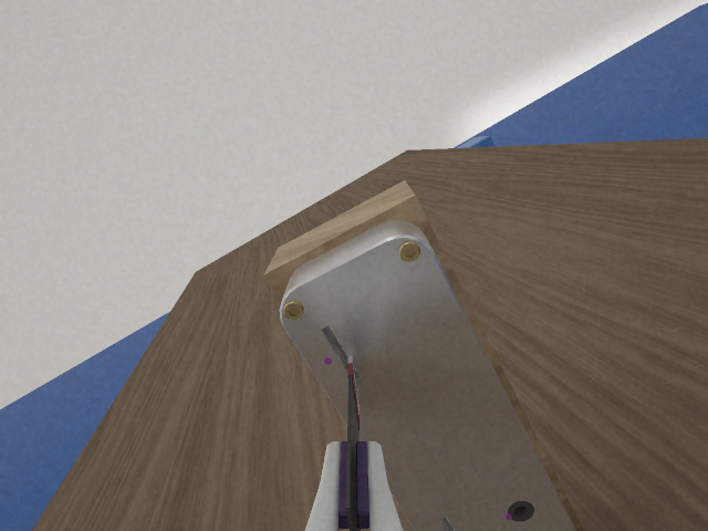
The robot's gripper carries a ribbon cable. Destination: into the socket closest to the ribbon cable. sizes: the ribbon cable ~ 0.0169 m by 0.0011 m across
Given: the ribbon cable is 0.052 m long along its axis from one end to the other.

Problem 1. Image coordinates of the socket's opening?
(341, 354)
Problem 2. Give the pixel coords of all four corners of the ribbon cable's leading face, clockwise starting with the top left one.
(348, 355), (352, 355), (359, 408), (355, 408)
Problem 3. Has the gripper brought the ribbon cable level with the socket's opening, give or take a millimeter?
yes
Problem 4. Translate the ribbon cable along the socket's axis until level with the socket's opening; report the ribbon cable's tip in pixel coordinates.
(353, 381)
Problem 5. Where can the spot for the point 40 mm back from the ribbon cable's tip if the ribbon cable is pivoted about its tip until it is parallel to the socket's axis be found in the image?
(353, 492)
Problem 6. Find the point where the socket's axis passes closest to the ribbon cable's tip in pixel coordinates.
(341, 355)
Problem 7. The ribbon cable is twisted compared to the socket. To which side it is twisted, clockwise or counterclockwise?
Clockwise
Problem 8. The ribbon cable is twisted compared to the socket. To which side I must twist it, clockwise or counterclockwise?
Counterclockwise
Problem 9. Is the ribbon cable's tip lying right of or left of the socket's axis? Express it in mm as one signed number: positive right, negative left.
+3.7
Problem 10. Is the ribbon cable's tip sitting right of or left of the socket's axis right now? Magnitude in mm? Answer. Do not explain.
right, 3.7 mm
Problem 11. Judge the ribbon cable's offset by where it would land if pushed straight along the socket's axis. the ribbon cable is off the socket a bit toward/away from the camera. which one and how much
away, 8.4 mm
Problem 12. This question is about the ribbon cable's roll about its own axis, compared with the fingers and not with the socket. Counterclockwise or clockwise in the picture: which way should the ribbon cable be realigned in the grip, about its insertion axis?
clockwise
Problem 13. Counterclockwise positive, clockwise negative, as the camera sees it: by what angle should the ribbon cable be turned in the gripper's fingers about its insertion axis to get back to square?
-7°
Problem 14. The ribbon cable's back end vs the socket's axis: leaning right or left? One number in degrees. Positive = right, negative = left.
0
